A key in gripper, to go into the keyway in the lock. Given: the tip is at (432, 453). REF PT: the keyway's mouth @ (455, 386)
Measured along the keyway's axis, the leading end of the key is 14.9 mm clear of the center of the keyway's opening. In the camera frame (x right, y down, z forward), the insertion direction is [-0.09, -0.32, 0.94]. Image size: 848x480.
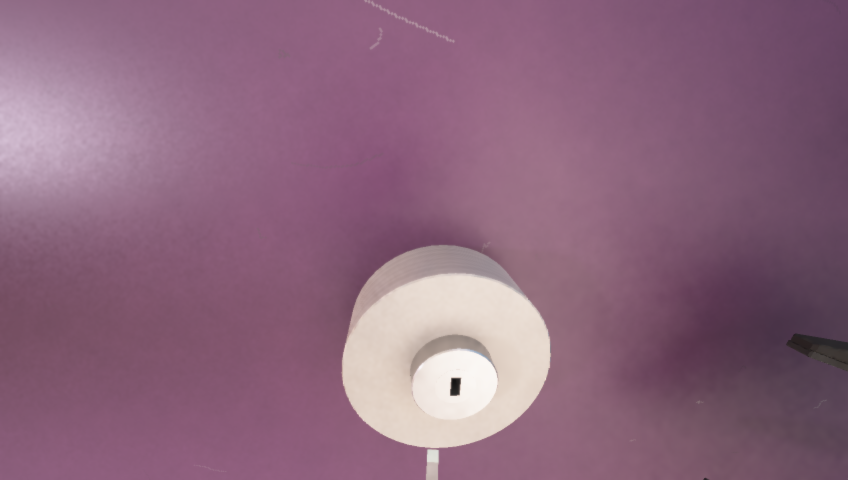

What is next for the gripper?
Tilt the key's back end 5 deg to the right and 16 deg further from the camera, pivoting on its tip. Move the key 10 mm to the right and 6 mm nearer to the camera. Then push it straight in.

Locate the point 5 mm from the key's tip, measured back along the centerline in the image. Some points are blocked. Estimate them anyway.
(432, 467)

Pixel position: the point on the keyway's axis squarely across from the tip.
(466, 430)

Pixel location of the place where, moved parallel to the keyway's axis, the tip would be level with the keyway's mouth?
(427, 406)
